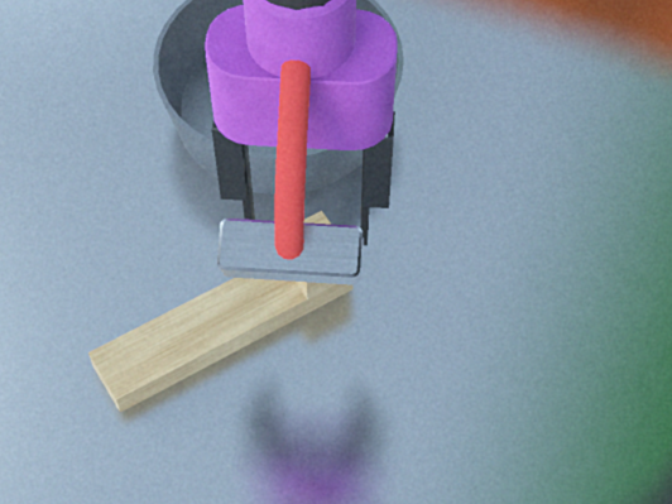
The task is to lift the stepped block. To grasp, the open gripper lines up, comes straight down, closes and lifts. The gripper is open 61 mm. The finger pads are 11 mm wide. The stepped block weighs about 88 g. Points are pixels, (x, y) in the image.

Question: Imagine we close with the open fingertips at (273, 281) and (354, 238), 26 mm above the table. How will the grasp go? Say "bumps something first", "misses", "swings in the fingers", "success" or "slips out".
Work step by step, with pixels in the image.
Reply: Way in: clear.
The fingers overlap it by 16 mm from their tips.
Width at the pads: 33 mm
Once gripped, the pads press on it head-on.
Weight: about 88 g
Center of mass: (244, 305), 52 mm horizontally from the middle of where it's gripped
The pads can hold that.
Answer: success
